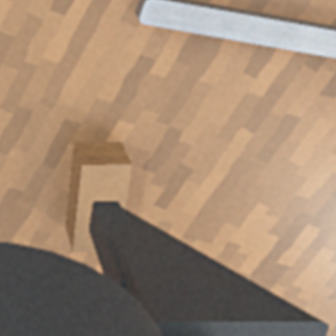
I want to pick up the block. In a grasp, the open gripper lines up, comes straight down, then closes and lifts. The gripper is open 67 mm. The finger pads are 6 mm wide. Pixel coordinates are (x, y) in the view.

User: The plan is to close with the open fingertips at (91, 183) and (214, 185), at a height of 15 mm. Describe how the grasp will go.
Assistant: A finger hits the block on the way in.
